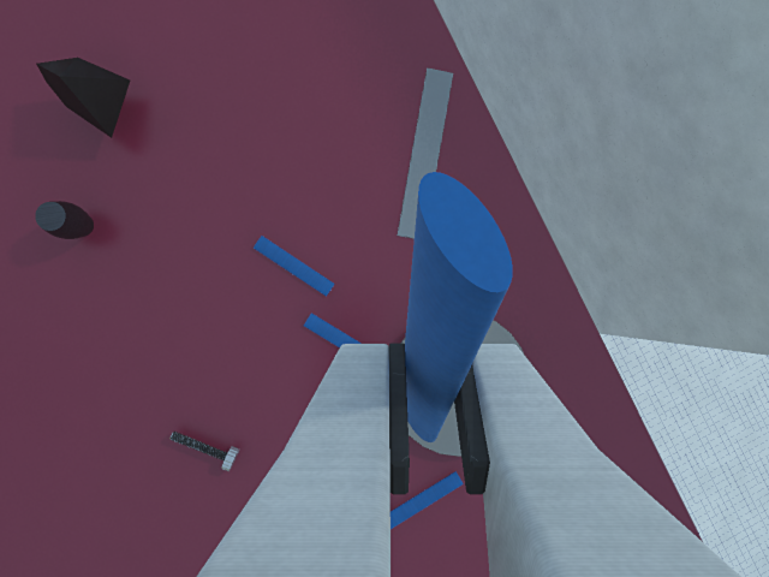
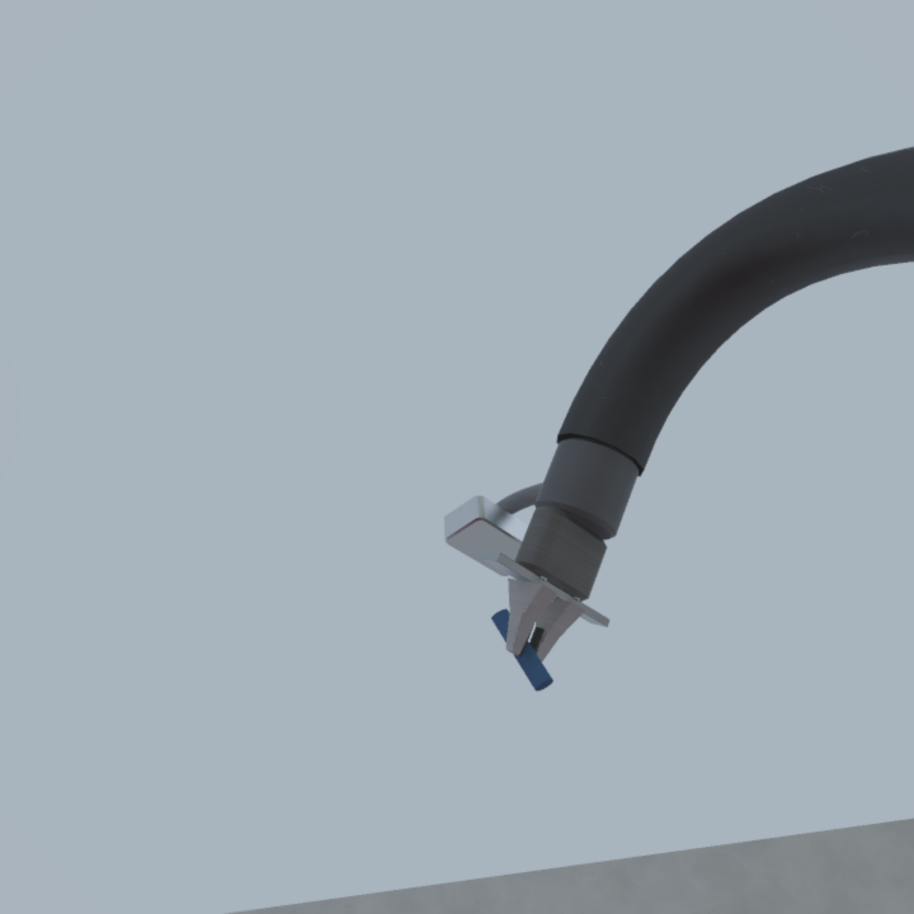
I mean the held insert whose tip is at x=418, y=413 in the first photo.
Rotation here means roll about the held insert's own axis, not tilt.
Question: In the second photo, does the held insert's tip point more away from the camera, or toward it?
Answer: toward
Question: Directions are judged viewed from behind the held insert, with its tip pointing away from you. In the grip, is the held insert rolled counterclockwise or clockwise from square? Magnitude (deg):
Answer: 26° counterclockwise
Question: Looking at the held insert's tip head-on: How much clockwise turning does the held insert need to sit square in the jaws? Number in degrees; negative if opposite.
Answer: -26
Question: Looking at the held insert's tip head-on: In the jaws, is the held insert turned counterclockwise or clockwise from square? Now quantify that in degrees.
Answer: 26° clockwise
